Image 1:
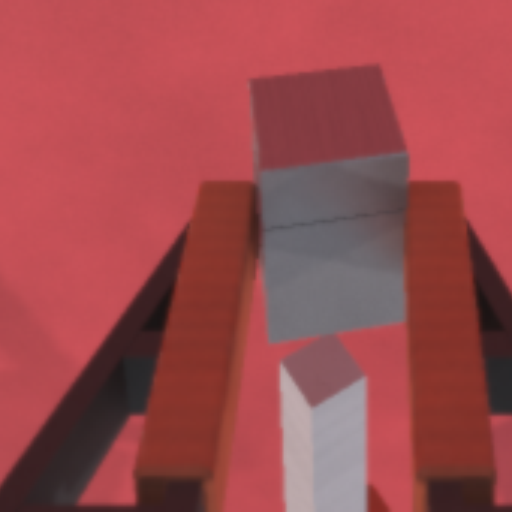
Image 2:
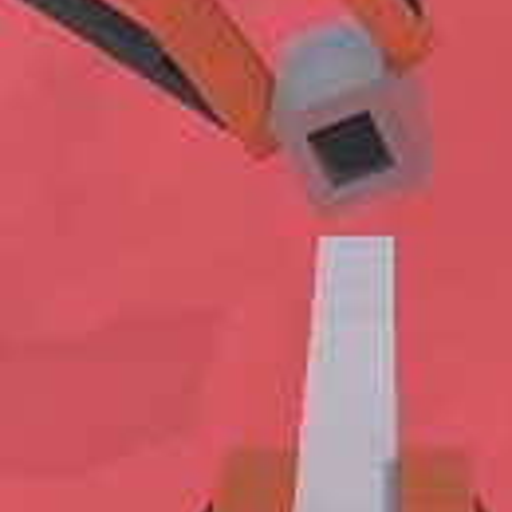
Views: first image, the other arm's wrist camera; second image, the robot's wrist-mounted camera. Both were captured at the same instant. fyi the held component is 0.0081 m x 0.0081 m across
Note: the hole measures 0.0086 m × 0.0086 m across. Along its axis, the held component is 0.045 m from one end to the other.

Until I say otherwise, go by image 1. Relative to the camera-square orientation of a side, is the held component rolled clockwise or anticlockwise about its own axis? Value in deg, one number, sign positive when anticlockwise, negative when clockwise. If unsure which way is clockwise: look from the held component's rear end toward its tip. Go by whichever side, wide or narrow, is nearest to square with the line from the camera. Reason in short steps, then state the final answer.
Across its tip, its midline runs from (295, 384) to (349, 352)
Square to the camera, that would run from (290, 369) to (354, 366)
So it's rolled about 30° clockwise
Answer: -30
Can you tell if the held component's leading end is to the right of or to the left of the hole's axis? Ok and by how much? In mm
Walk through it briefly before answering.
Tip at (322, 368), hole at (327, 277)
Gap along the axis ≈ 19.9 mm
Pushed straight in, it lands at (320, 252)
Its miss has a component of 5.9 px to the left
Scale that way ≈ 8.38 px/mm
Offset = 5.9 / 8.38 = 0.7 mm
Answer: left, 0.7 mm
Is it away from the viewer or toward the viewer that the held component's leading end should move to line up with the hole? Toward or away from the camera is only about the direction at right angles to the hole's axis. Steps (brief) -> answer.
Image 1: tip at (322, 368), hole at (327, 277)
Image 2: tip at (357, 267), hole at (350, 150)
Let g be the gap along the axis, d the offset away from image 1's camera, and s the offset to the right in image 1
s ≈ -0.7 mm
In image 1 it looks 10.6 mm out along the axis: 0.67 g - 0.74 d = 10.6
In image 2 it looks 12.8 mm out along the axis: 0.49 g + 0.72 d - 0.49 s = 12.8
Solving: g = 19.9 mm, d = 3.7 mm
Answer: toward
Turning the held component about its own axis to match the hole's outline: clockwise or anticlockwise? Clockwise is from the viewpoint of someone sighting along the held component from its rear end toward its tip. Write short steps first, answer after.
Across its tip, its midline runs from (295, 384) to (349, 352)
Matched to the hole, that would run from (291, 373) to (353, 362)
So it's rolled about 23° clockwise
Answer: anticlockwise
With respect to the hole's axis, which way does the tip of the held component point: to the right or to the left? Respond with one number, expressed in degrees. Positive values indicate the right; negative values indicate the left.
0
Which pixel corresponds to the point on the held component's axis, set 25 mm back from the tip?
(324, 496)
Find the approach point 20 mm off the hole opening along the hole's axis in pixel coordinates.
(328, 394)
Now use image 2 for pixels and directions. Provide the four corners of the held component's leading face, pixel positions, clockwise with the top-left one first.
(319, 236), (394, 235), (394, 298), (321, 299)
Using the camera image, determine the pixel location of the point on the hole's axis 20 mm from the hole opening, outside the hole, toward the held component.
(345, 241)
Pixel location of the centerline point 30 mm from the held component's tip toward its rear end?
(349, 462)
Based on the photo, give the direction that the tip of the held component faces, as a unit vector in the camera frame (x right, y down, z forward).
[-0.01, -0.34, 0.94]
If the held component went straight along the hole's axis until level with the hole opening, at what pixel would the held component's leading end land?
(360, 174)
